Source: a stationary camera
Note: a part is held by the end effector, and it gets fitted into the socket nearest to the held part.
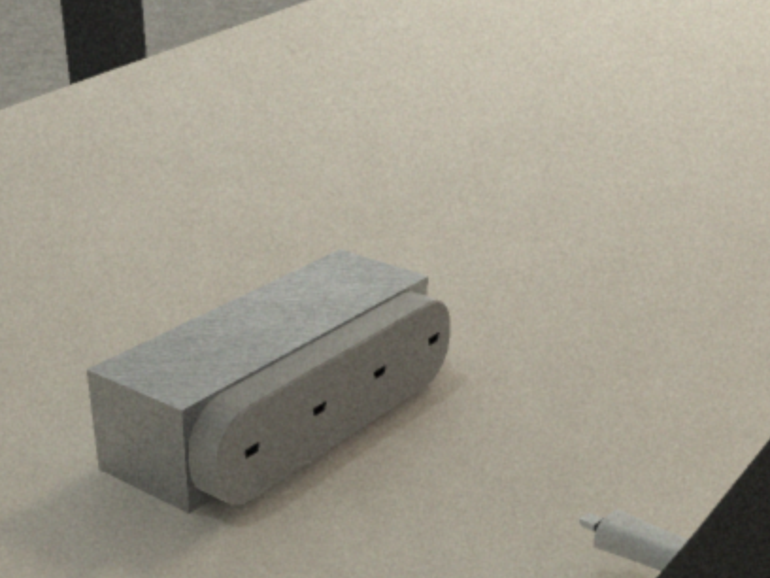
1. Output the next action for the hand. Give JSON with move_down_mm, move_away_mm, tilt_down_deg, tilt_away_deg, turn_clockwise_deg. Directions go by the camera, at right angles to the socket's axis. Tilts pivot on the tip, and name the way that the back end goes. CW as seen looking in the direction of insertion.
{"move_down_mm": -0.9, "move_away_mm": -0.6, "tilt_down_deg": 0, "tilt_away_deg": 0, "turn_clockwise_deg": -9}
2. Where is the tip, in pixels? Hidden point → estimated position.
(582, 519)
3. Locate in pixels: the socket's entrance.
(319, 409)
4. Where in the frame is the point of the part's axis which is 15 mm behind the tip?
(657, 548)
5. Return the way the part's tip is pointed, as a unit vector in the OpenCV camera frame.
[-0.80, -0.34, 0.50]
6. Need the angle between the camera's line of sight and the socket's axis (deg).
57 deg
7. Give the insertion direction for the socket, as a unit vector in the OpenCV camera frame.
[-0.79, -0.34, 0.50]
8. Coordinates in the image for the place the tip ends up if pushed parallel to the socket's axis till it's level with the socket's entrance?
(319, 413)
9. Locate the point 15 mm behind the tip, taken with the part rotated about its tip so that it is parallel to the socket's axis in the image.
(657, 548)
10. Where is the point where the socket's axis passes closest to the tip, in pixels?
(583, 513)
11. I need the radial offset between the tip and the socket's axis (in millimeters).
1.1 mm
